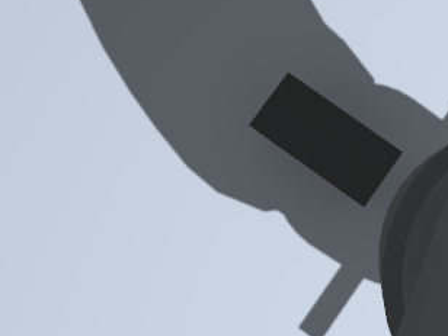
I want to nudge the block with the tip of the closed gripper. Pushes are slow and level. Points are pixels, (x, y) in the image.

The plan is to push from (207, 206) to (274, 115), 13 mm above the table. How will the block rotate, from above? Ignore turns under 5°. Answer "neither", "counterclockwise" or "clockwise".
clockwise
